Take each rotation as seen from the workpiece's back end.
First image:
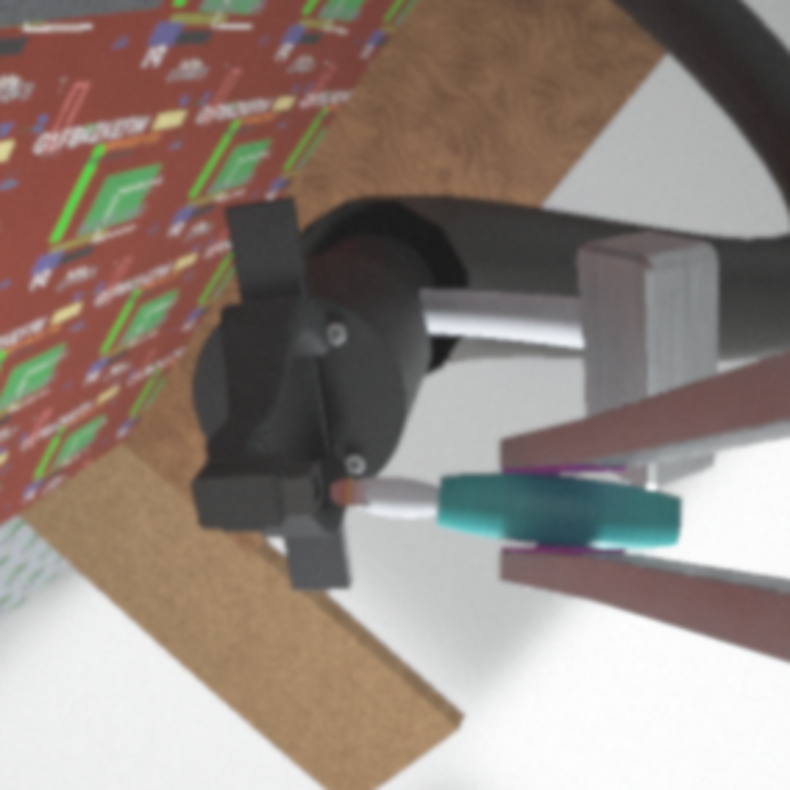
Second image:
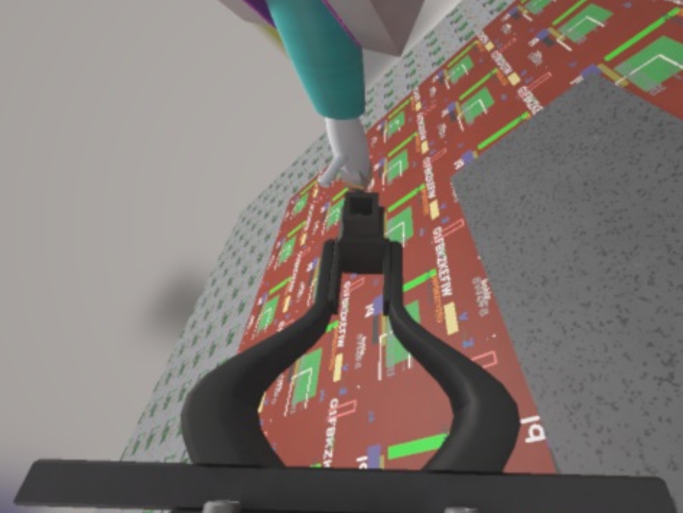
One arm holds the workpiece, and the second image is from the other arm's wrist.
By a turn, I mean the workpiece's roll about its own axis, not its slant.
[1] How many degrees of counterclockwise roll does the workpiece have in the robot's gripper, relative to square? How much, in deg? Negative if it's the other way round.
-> 3
